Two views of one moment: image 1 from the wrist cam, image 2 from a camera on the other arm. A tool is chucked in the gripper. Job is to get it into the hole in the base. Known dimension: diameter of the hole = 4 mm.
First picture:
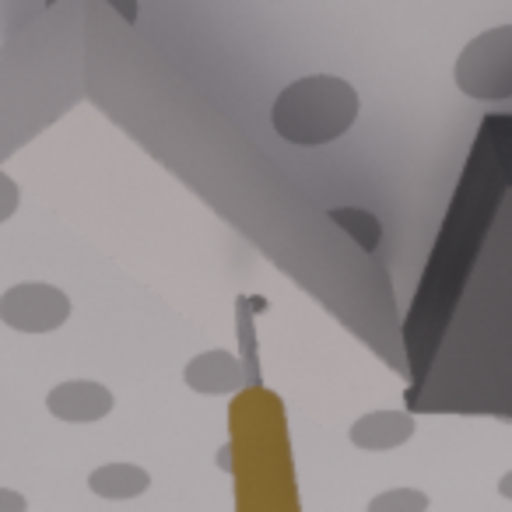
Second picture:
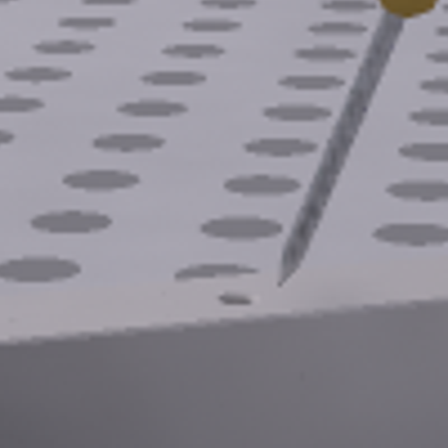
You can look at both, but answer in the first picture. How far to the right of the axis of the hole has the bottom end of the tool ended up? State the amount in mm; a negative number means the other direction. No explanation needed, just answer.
-2.1
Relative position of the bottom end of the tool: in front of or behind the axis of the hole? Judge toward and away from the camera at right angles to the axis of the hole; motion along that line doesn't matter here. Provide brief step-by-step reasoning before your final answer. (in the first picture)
The first picture: tip at (241, 293), hole at (256, 305)
The second picture: tip at (279, 285), hole at (238, 298)
Let g be the gap along the axis, d the offset away from the first picture's camera, and s the offset to the right in the first picture
s ≈ -2.1 mm
In the first picture it looks -2.3 mm out along the axis: 0.73 g + 0.69 d = -2.3
In the second picture it looks 5.1 mm across the axis (right is positive): -0.97 d - 0.25 s = 5.1
Solving: g = 1.3 mm, d = -4.7 mm
Answer: in front
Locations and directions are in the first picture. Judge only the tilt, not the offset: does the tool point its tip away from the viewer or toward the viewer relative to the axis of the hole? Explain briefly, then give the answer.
If it were straight, the tool would be seen about 46° from end-on
It's seen about 24° from end-on
Its rear end leans 46 - 24 = 22° toward the viewer, so its tip points away from the viewer
Answer: away
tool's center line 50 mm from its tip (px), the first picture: (260, 448)
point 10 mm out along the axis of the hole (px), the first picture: (261, 350)
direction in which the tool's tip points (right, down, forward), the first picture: [0.06, -0.53, 0.85]
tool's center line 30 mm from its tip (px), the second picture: (371, 71)
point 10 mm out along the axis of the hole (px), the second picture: (238, 220)
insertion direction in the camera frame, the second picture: [0.00, 0.98, 0.21]
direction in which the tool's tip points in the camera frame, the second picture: [-0.36, 0.89, 0.29]
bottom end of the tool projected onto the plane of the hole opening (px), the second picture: (279, 296)
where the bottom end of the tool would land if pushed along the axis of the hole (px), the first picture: (240, 287)
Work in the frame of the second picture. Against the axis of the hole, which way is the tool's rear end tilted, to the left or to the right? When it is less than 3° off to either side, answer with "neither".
right
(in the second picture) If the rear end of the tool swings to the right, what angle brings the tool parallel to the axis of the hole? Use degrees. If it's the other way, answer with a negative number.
-21
